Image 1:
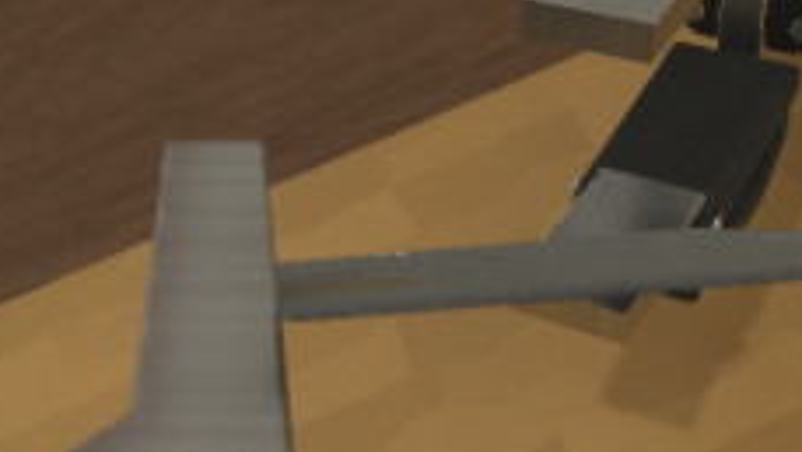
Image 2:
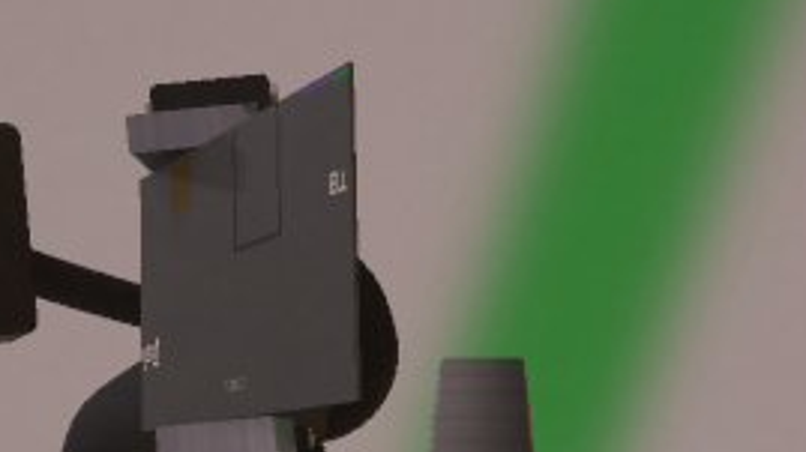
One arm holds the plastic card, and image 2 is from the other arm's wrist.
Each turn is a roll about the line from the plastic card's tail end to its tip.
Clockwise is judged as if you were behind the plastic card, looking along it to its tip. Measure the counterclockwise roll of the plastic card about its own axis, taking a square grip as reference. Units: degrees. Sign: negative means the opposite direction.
5.2
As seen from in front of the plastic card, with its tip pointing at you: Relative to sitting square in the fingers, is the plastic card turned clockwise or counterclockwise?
clockwise
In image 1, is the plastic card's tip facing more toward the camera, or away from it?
away
